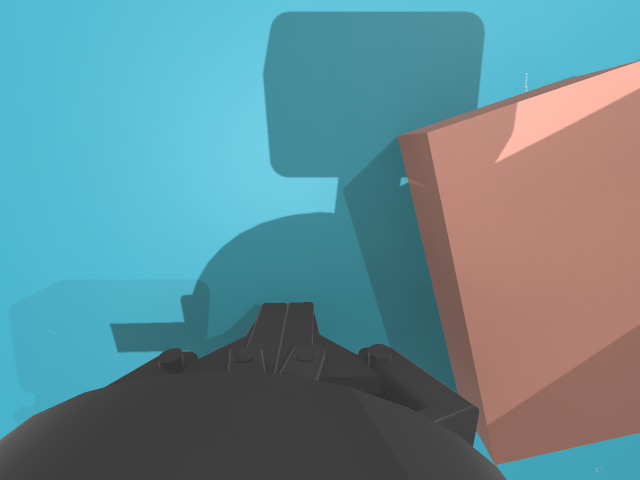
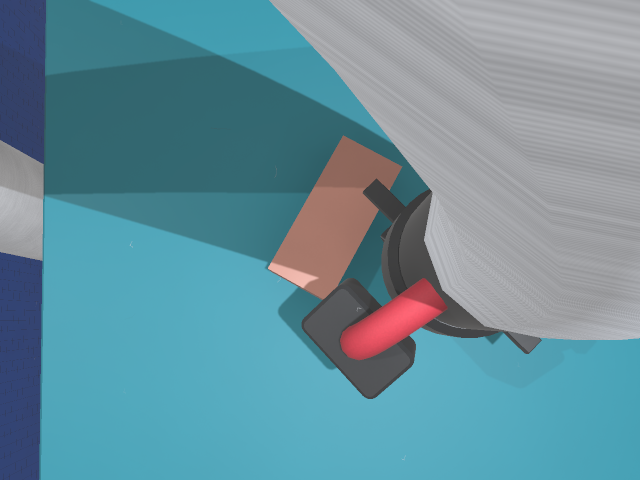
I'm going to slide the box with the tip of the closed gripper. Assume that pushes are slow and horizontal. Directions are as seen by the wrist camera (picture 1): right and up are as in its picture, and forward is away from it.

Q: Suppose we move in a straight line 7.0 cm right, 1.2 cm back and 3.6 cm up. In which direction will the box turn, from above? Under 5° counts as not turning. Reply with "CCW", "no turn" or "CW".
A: CW

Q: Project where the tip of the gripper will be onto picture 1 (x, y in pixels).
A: [558, 215]

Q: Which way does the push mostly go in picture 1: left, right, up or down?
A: right
